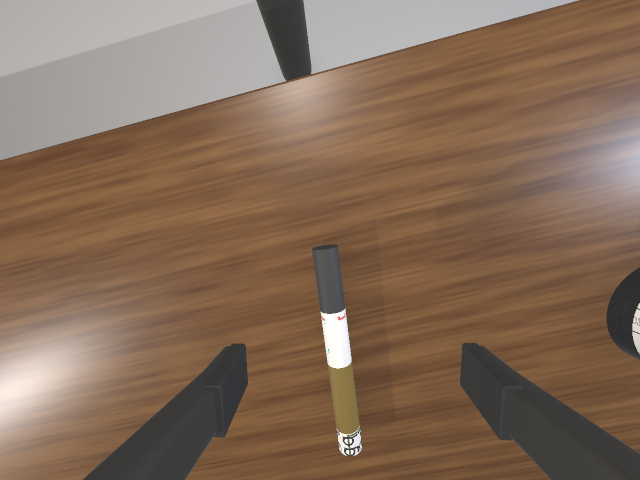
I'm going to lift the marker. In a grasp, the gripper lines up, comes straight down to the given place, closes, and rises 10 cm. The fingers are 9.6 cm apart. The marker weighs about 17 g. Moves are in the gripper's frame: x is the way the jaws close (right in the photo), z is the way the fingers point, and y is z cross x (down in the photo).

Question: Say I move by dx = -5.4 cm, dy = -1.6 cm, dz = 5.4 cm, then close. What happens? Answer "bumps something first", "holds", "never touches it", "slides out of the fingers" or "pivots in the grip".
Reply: bumps something first

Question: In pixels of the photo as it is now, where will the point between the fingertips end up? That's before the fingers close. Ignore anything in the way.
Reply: (261, 291)
